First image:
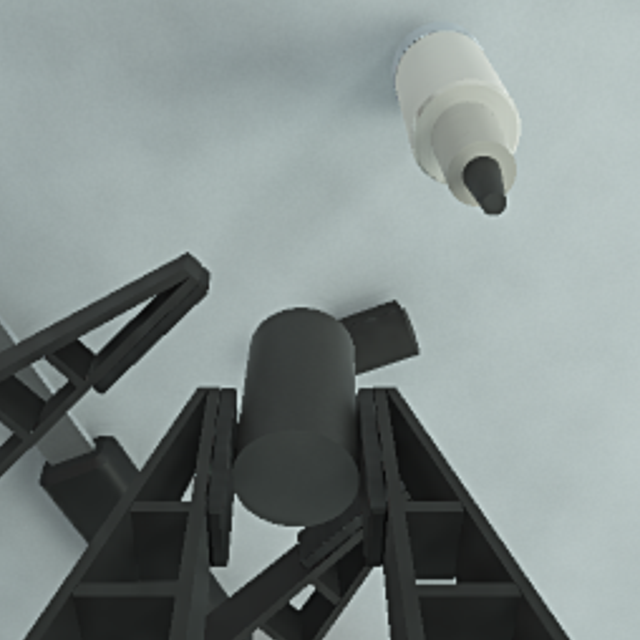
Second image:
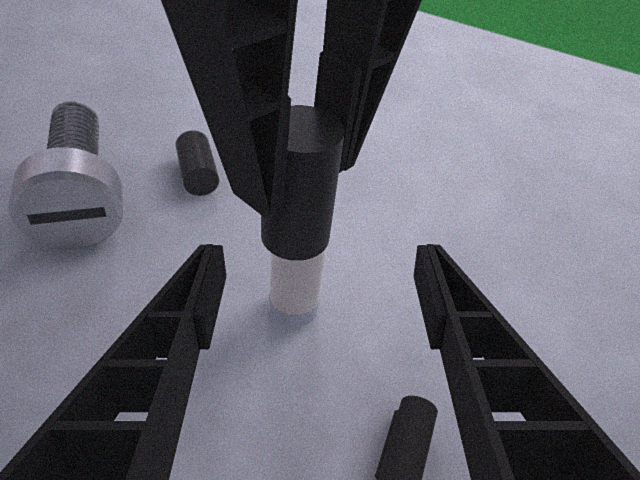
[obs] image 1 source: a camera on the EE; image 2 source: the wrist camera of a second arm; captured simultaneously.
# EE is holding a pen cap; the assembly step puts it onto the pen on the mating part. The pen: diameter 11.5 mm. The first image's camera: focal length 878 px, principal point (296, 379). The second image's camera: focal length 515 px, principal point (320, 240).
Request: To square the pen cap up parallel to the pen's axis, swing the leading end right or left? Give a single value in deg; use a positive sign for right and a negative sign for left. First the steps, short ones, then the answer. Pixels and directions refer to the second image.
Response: Leading end at (295, 235)
20 mm back along its center line: (300, 166)
If it were straight, that would be at (301, 165)
The difference has a component of 1.1 px left
At about 5.0 px/mm, that's 1.1 / 5.0 = 0.2 mm
Its rear end leans asin(0.2 / 20) = 1° that way, so its leading end points right
=> -1

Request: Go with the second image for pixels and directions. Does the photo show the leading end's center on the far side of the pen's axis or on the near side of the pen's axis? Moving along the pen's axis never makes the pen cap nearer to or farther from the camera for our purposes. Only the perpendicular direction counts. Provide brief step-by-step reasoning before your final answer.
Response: The second image: leading end at (295, 235), pen at (307, 160)
The first image: leading end at (301, 352), pen at (494, 204)
Let g be the gap along the axis, d the offset away from the second image's camera, and s the offset to the right in the second image
s ≈ -1.3 mm
In the second image it looks -17.3 mm out along the axis: 0.81 g + 0.59 d = -17.3
In the first image it looks -33.8 mm across the axis (right is positive): 0.97 d + 0.25 s = -33.8
Solving: g = 3.8 mm, d = -34.5 mm
=> Near side

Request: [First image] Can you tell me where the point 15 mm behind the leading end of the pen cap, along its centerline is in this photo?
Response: (298, 411)

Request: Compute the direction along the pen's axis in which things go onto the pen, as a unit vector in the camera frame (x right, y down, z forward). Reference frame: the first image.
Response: [0.02, -0.57, 0.82]

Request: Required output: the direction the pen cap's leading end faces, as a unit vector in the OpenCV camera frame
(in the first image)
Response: [0.03, -0.57, 0.82]

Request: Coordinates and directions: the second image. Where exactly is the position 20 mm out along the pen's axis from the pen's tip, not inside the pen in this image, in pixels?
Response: (314, 96)

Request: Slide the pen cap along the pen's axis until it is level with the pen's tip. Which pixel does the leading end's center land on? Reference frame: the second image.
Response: (294, 248)

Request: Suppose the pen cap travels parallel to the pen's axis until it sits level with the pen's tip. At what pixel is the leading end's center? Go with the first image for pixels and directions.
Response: (301, 337)

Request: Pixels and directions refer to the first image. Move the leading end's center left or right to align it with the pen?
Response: Right
